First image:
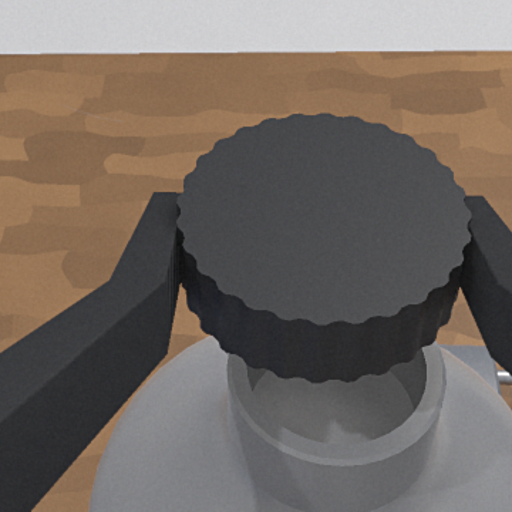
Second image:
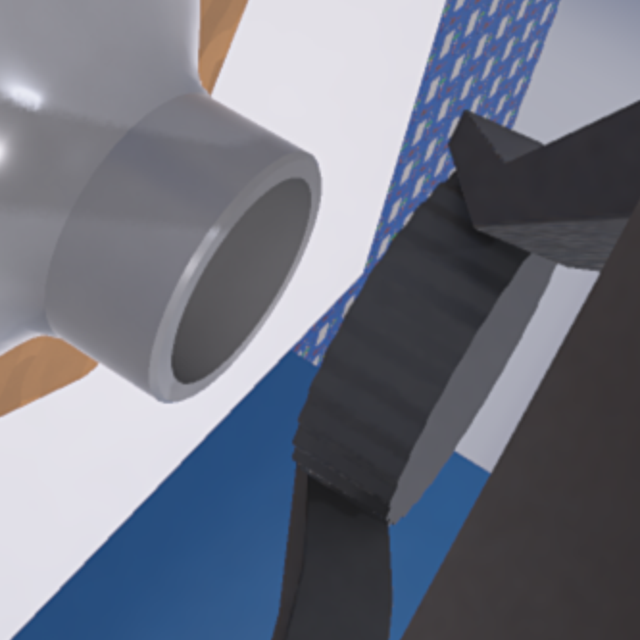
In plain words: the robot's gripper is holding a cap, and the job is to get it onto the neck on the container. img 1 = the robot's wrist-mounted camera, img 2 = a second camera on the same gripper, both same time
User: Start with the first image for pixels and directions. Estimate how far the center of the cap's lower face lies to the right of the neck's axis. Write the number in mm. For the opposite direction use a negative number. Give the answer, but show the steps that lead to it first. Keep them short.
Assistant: Leading end at (319, 266), neck at (336, 364)
Gap along the axis ≈ 15.2 mm
Pushed straight on, it lands at (314, 334)
Its miss has a component of 25.1 px to the left
Scale that way ≈ 6.87 px/mm
Offset = 25.1 / 6.87 = 3.7 mm
=> -3.7

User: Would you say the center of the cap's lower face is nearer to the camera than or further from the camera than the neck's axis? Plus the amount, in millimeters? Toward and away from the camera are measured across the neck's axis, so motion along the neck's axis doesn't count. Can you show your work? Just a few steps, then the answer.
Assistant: The first image: leading end at (319, 266), neck at (336, 364)
The second image: leading end at (390, 317), neck at (244, 281)
Let g be the gap along the axis, d the offset away from the first image's camera, and s the offset to the right in the first image
s ≈ -3.7 mm
In the first image it looks 12.8 mm out along the axis: 0.58 g + 0.81 d + 0.02 s = 12.8
In the second image it looks 15.6 mm out along the axis: 0.95 g + 0.3 d + 0.09 s = 15.6
Solving: g = 15.2 mm, d = 5.0 mm
=> further, 5.0 mm
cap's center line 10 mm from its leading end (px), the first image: (323, 216)
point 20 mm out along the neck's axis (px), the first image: (346, 273)
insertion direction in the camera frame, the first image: [-0.02, 0.73, 0.69]
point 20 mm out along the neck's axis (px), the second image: (399, 375)
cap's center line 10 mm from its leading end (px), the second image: (468, 364)
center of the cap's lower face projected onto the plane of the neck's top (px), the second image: (276, 250)
